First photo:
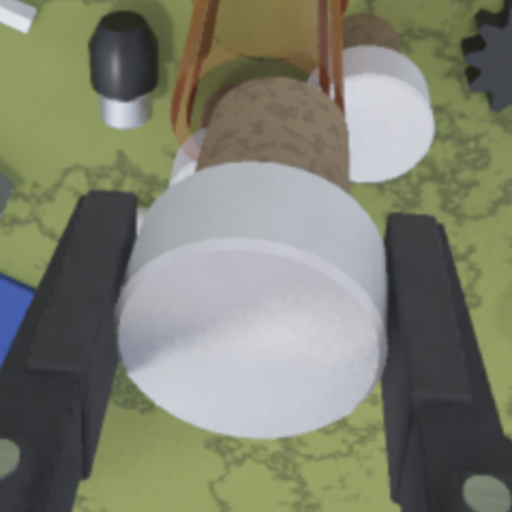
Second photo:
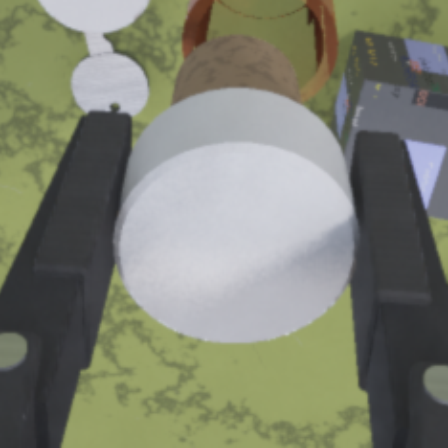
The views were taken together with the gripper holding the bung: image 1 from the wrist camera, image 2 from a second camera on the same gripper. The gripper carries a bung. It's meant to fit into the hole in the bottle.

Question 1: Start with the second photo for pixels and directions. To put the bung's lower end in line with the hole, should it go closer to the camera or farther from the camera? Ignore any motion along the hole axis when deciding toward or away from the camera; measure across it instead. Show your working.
The second photo: tip at (236, 90), hole at (259, 45)
The first photo: tip at (278, 136), hole at (257, 118)
Let g be the gap along the axis, d the offset away from the second photo's camera, and s the offset to the right in the second photo
s ≈ -3.8 mm
In the second photo it looks 8.7 mm out along the axis: 0.45 g + 0.89 d + 0.02 s = 8.7
In the first photo it looks 2.8 mm out along the axis: 0.55 g - 0.83 d + 0.01 s = 2.8
Solving: g = 11.4 mm, d = 4.1 mm
So: Closer

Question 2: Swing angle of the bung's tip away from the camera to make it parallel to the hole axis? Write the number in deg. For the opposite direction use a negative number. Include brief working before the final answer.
Tip at (236, 90)
30 mm back along its center line: (236, 183)
If it were straight, that would be at (226, 184)
The difference has a component of 1.9 px closer to the camera
At about 5.28 px/mm, that's 1.9 / 5.28 = 0.4 mm
Its rear end leans asin(0.4 / 30) = 1° that way, so its tip points farther from the camera
So: -1
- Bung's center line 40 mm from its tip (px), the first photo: (253, 311)
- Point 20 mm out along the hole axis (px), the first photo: (251, 186)
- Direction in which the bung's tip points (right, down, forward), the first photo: [0.08, -0.50, 0.86]
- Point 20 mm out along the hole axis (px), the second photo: (256, 95)
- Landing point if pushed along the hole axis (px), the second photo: (239, 62)
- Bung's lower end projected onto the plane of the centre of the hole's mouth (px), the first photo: (280, 100)

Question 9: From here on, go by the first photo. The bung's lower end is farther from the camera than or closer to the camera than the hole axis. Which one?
Closer

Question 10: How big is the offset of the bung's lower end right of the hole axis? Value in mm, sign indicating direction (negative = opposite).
3.8

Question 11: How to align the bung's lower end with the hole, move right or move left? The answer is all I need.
Left
